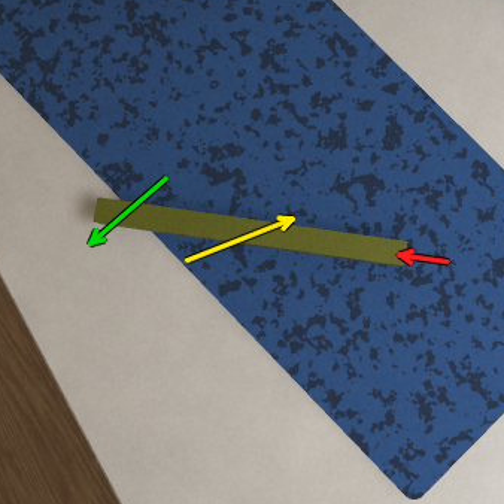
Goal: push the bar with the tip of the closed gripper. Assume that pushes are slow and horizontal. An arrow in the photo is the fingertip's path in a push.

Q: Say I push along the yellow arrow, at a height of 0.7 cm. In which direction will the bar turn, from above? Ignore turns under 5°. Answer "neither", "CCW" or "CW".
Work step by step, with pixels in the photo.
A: The push goes from (186, 260) to (292, 219).
In the photo, it goes mostly right.
The center of mass is at (251, 232).
The push's line passes through the center of mass.
Pushing right, through the center of mass, slides it with almost no turn.
Answer: neither
